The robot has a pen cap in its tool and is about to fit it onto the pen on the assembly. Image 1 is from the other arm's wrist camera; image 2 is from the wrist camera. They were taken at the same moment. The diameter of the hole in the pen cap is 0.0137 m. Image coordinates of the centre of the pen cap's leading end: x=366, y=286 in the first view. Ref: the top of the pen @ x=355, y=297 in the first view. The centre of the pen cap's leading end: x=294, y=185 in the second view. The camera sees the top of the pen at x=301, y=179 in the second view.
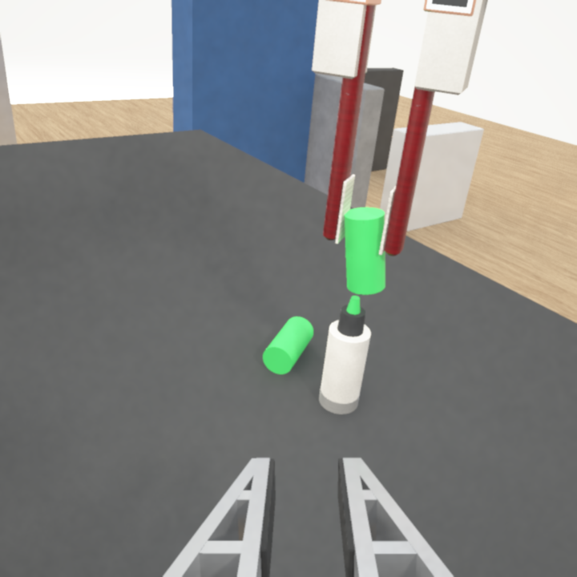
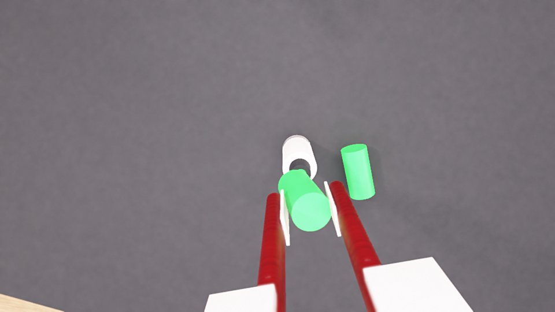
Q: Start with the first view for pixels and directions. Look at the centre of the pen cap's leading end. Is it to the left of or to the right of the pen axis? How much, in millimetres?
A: 4.0 mm right
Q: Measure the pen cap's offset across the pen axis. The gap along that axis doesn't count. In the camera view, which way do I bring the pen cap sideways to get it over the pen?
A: To the left
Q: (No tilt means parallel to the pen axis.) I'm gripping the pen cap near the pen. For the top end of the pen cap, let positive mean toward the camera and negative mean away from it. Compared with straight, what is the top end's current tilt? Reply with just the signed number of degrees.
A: -2
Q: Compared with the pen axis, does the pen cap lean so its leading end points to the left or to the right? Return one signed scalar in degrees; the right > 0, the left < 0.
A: 10
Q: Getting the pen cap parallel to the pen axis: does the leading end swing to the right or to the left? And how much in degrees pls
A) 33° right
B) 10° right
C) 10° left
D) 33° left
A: C
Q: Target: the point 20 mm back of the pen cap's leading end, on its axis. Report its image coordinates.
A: x=365, y=246
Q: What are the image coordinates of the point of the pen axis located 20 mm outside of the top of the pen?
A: x=361, y=260
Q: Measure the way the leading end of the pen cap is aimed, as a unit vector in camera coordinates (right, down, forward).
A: [0.08, 0.90, 0.43]
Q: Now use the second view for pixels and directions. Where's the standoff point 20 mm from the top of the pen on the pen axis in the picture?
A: x=303, y=193
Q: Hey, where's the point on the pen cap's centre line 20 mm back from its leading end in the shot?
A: x=303, y=199
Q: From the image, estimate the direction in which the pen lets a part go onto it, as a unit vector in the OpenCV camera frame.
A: [0.02, -0.28, 0.96]
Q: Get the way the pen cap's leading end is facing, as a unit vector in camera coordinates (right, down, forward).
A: [-0.15, -0.24, 0.96]
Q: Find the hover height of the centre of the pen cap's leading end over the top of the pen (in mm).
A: 7.2
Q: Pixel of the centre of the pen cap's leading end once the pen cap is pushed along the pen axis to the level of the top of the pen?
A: x=294, y=180
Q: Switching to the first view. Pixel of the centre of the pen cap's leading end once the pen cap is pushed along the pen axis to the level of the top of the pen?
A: x=363, y=299
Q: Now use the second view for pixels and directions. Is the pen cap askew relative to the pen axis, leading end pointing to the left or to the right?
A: left
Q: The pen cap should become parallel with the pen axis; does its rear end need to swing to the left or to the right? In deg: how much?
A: 10° left
